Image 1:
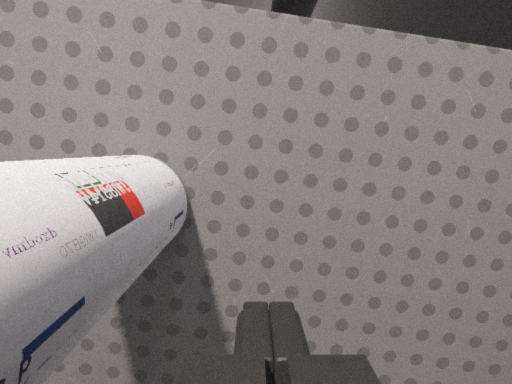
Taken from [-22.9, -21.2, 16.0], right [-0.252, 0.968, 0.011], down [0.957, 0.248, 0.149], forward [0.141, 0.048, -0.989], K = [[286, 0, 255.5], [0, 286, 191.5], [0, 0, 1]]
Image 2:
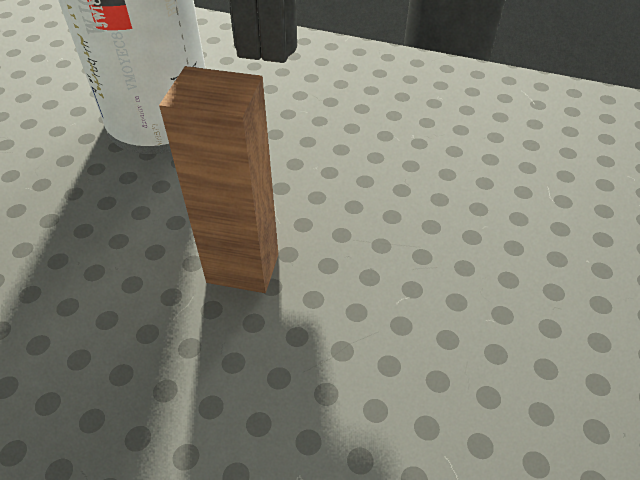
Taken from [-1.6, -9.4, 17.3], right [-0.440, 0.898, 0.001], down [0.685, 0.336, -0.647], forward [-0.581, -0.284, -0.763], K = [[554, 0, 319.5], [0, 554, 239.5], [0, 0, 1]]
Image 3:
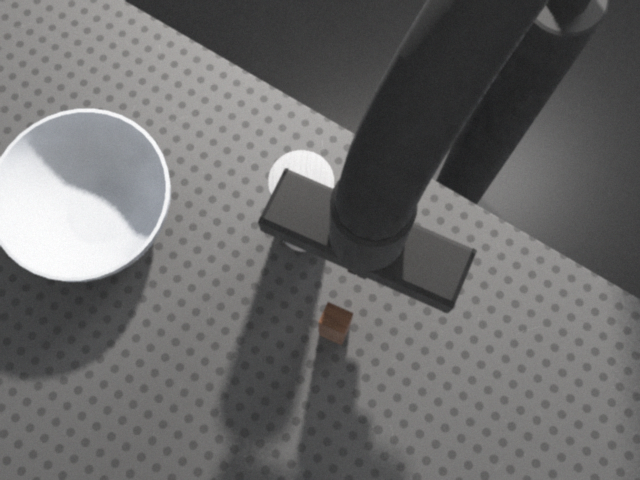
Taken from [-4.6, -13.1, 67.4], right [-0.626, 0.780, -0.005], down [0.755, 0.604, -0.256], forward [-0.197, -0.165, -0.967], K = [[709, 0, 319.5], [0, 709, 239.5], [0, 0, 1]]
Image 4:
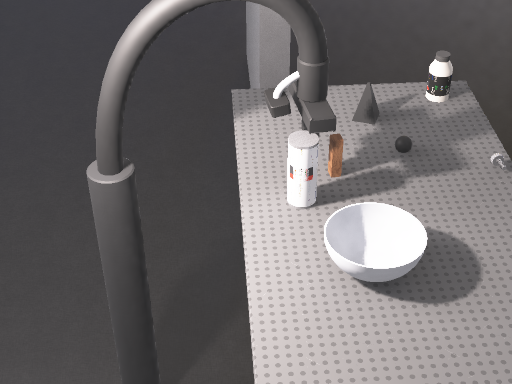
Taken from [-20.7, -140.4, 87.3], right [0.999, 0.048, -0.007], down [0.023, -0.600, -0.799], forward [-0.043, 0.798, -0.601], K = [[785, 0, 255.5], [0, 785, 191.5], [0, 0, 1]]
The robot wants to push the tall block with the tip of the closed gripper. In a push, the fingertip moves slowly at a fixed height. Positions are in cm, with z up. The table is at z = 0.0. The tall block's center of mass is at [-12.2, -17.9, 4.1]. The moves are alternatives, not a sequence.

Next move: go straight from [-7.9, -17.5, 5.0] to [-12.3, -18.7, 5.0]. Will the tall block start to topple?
Yes

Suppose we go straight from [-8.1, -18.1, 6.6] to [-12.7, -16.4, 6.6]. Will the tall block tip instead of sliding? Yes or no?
Yes
